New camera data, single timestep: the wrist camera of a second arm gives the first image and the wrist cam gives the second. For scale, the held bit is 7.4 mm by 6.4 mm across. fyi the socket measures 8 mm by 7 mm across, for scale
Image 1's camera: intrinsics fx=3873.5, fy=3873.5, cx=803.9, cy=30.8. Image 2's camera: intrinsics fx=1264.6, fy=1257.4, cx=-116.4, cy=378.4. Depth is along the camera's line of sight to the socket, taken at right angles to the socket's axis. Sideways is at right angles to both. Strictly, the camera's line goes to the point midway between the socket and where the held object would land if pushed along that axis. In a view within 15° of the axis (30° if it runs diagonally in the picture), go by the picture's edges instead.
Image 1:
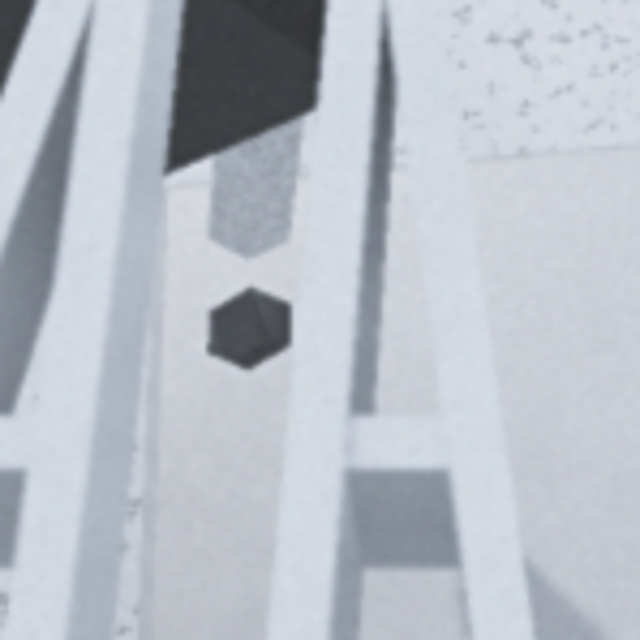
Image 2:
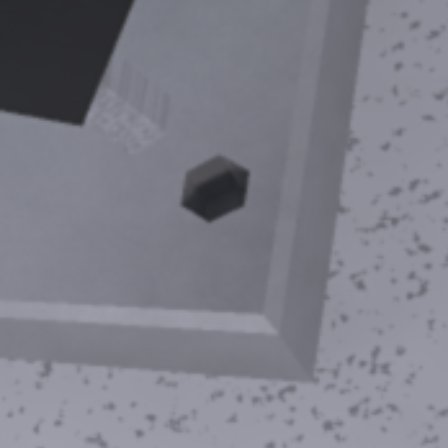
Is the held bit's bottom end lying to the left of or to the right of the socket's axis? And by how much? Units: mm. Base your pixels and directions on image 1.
3 mm right
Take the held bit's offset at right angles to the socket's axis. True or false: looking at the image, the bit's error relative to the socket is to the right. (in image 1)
True
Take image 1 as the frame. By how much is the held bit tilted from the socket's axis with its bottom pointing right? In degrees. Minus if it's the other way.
-14
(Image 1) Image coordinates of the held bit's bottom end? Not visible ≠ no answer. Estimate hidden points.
(248, 223)
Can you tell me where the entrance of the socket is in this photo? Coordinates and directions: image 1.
(249, 328)
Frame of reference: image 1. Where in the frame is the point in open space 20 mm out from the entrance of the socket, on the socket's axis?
(200, 203)
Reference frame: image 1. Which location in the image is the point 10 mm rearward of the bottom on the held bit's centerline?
(255, 153)
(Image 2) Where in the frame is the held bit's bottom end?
(142, 121)
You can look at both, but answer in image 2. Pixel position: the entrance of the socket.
(214, 188)
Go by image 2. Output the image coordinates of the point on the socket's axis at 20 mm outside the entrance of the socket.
(162, 105)
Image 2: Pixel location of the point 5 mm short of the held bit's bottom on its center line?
(115, 100)
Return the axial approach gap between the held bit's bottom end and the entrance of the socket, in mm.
17
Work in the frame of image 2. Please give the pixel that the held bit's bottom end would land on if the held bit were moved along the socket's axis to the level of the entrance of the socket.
(187, 187)
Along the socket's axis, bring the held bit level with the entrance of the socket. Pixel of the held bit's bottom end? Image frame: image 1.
(286, 326)
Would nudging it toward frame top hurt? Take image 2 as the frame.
Yes
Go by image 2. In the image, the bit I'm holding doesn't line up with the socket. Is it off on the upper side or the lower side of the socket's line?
upper
